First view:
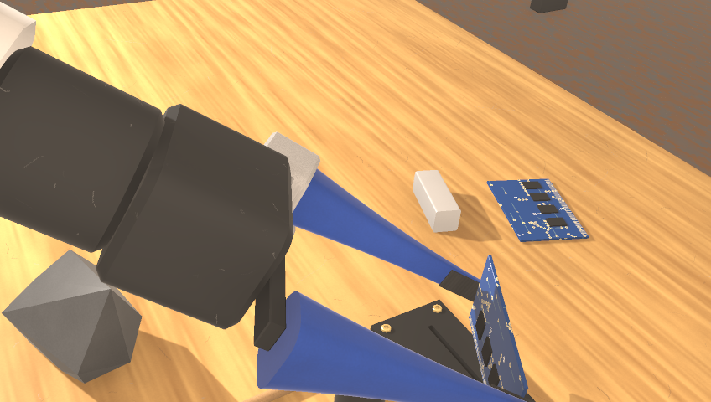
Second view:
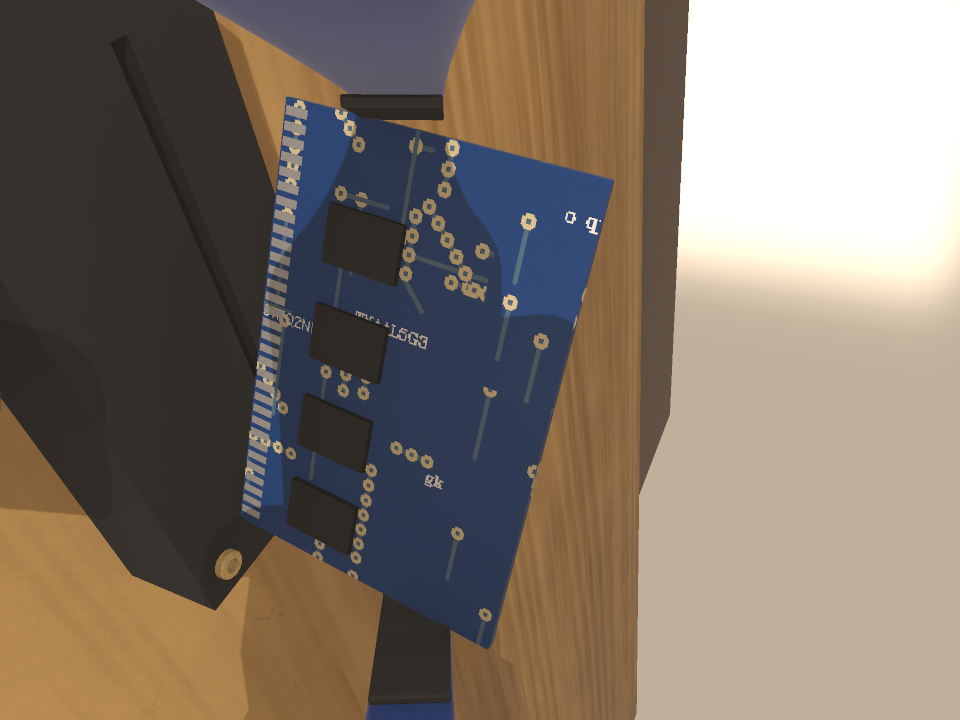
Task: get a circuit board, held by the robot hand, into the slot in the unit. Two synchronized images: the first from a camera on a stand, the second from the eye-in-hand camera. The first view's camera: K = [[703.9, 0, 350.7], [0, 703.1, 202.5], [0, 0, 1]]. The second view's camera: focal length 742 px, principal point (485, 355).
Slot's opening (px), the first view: (471, 372)
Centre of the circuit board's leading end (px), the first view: (483, 377)
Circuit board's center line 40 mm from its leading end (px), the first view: (503, 324)
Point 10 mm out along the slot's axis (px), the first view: (475, 358)
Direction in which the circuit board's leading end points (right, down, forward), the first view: [-0.07, 0.71, 0.70]
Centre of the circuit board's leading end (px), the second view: (263, 326)
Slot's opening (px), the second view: (219, 277)
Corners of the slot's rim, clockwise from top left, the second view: (111, 44), (128, 37), (291, 432), (282, 442)
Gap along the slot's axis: 5.0 mm
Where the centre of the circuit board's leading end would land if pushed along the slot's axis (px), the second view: (237, 320)
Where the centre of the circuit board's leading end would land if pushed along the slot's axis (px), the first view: (481, 384)
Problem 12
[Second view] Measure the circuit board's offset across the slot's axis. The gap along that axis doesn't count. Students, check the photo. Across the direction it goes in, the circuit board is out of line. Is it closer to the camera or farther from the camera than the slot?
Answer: Farther
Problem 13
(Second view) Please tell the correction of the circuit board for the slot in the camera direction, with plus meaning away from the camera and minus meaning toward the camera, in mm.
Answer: -5.3 mm
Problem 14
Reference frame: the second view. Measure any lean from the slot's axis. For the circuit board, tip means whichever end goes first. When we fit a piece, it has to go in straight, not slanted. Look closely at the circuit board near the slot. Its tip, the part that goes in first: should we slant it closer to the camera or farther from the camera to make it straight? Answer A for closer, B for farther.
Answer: B
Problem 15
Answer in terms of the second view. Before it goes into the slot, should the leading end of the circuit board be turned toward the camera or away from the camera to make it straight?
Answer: away
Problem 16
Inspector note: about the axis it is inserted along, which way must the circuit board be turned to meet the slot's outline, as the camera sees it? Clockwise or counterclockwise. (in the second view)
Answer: counterclockwise
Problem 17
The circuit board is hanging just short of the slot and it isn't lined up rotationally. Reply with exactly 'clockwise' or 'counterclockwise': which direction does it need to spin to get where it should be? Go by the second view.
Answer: counterclockwise
